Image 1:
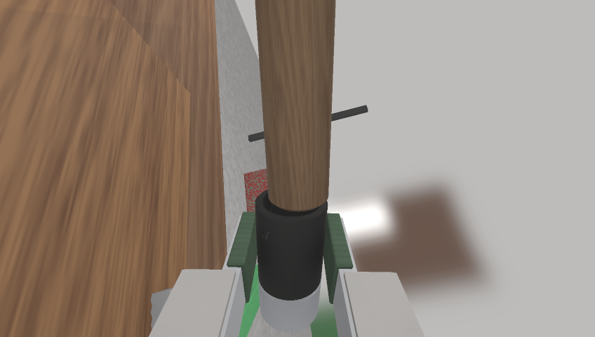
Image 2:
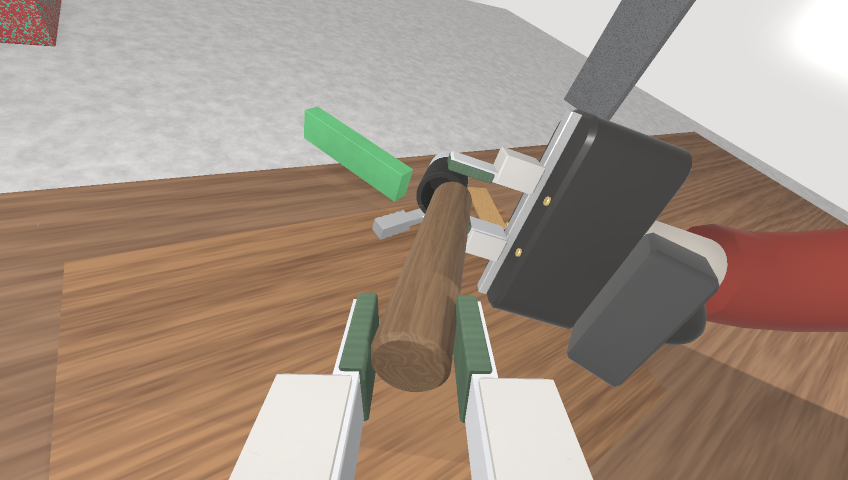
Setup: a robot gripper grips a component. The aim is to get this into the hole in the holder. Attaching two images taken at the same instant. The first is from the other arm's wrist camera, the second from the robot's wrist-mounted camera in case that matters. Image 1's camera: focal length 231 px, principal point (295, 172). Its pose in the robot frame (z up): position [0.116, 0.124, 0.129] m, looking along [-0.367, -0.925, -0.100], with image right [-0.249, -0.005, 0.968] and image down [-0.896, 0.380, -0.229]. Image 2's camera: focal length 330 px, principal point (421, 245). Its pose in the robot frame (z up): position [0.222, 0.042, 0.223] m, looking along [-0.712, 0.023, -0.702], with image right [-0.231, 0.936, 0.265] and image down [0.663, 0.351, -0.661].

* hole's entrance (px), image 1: (291, 200)
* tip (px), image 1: (298, 198)
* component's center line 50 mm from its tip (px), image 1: (295, 34)
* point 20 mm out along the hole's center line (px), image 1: (292, 150)
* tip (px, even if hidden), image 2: (452, 199)
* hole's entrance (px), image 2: (441, 197)
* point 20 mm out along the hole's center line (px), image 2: (437, 210)
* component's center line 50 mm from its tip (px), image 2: (440, 245)
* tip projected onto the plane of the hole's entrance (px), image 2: (452, 197)
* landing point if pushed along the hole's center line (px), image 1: (298, 208)
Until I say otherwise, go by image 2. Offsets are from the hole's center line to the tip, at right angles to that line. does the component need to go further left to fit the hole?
yes
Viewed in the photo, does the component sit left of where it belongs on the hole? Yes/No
No
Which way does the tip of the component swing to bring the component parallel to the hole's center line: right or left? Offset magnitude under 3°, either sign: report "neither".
neither
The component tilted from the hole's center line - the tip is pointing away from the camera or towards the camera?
towards
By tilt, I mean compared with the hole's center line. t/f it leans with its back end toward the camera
false
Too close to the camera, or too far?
Too close.
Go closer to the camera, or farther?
Farther.
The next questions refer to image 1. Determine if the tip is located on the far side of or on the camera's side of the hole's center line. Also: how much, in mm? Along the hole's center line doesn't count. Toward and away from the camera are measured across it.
camera's side, 5.9 mm
